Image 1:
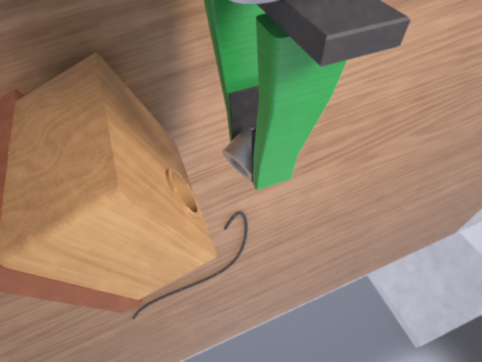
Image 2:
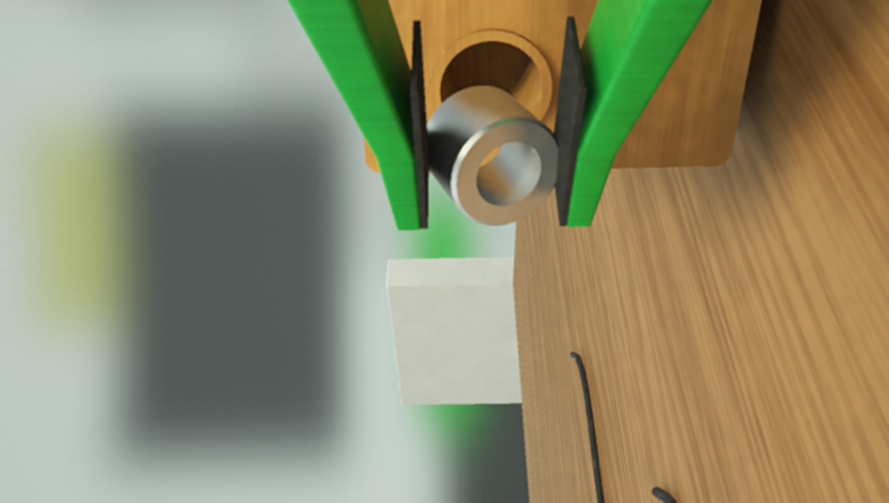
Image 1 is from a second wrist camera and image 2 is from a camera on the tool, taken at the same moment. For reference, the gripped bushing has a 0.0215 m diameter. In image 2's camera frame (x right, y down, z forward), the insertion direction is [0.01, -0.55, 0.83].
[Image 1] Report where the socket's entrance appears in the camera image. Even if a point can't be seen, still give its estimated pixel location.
(184, 191)
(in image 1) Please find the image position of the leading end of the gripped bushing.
(238, 166)
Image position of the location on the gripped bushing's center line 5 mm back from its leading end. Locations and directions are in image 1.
(245, 159)
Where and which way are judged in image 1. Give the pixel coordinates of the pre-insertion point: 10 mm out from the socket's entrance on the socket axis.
(202, 182)
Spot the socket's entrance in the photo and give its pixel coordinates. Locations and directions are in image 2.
(491, 91)
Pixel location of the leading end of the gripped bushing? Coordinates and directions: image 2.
(474, 139)
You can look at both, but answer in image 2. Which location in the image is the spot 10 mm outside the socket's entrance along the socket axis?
(493, 108)
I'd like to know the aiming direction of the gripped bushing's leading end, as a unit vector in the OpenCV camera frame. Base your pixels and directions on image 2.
[-0.35, -0.51, 0.78]
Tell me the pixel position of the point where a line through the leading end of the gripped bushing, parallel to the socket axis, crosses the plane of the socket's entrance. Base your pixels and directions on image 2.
(471, 82)
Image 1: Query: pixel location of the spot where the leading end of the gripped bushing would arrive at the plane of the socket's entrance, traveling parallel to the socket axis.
(185, 196)
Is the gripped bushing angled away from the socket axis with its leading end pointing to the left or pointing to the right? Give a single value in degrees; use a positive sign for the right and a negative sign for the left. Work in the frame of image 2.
-20.9
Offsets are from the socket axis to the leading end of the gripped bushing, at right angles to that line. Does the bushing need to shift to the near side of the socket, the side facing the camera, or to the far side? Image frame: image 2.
far
